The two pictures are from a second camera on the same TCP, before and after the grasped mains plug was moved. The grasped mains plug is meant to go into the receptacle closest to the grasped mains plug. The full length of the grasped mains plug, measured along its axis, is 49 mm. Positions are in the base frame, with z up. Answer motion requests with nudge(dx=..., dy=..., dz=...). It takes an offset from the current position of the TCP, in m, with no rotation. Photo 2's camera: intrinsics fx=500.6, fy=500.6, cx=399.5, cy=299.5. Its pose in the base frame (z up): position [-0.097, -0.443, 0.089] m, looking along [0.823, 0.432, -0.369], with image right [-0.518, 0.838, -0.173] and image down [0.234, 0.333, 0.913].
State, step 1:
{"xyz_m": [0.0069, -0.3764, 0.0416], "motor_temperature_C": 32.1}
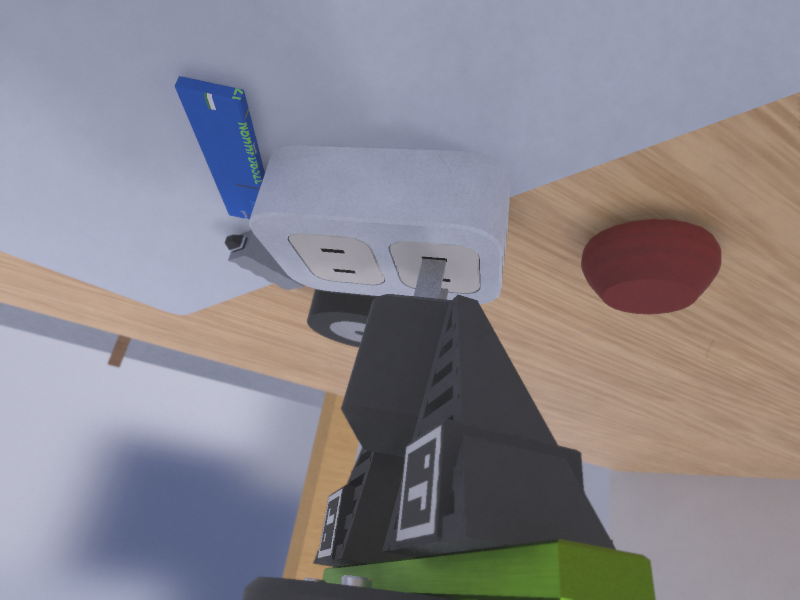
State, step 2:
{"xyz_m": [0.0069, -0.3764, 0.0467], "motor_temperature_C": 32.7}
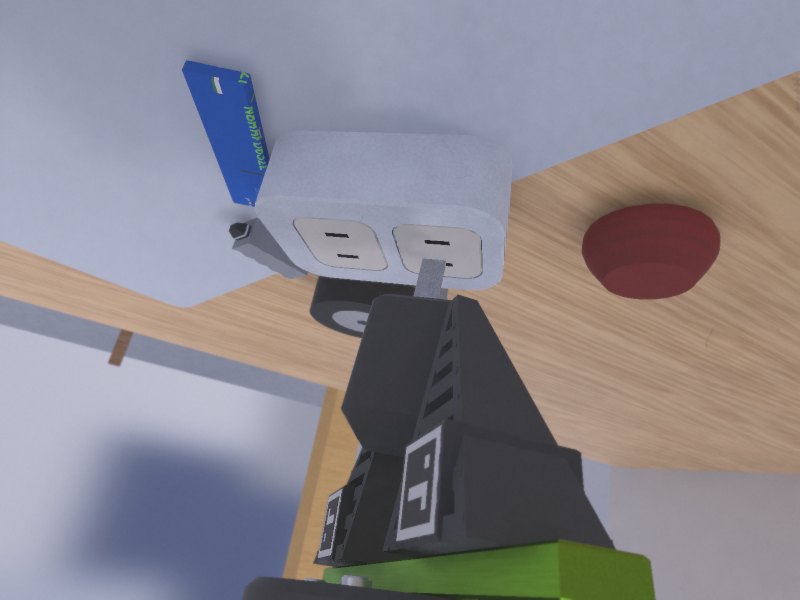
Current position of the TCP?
[0.0069, -0.3764, 0.0467]
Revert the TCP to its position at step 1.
nudge(dx=0.0000, dy=0.0000, dz=-0.0051)
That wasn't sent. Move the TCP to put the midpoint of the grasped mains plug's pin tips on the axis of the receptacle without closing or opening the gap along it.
nudge(dx=0.0000, dy=-0.0001, dz=0.0000)
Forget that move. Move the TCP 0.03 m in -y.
nudge(dx=0.0000, dy=-0.0300, dz=0.0000)
